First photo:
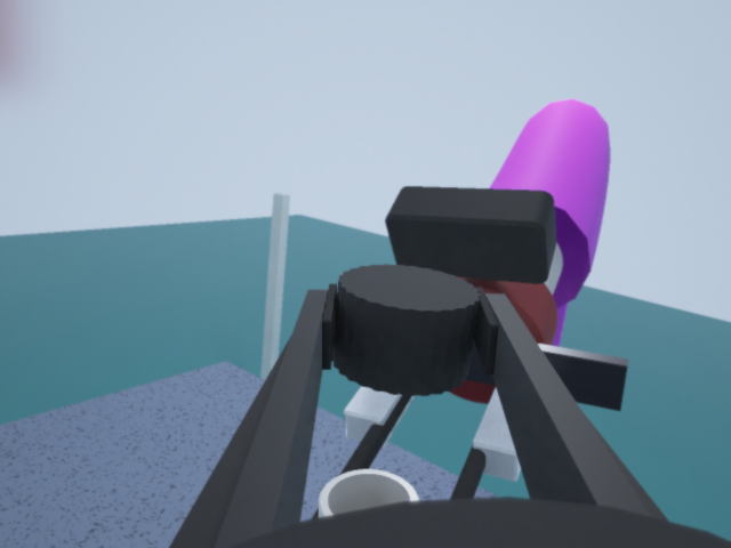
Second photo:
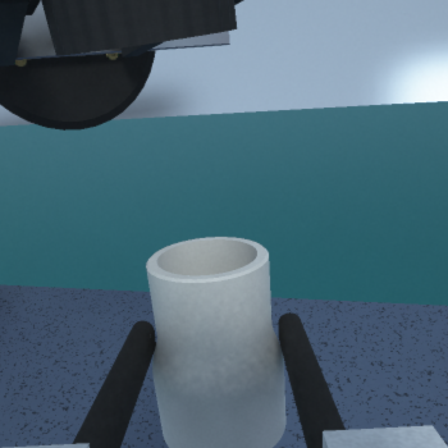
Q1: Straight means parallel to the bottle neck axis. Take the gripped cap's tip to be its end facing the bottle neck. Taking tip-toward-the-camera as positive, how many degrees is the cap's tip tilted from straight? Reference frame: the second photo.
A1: -3.6 degrees
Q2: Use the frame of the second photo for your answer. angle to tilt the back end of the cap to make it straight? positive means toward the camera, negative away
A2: -3.6°
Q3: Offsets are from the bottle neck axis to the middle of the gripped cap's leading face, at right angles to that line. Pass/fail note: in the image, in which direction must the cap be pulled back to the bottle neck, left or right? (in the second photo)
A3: Right
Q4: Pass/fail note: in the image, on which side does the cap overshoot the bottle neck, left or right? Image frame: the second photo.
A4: Left
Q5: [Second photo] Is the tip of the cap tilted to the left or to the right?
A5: The tip is tilted to the right.
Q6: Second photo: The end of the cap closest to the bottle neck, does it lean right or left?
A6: It leans right.
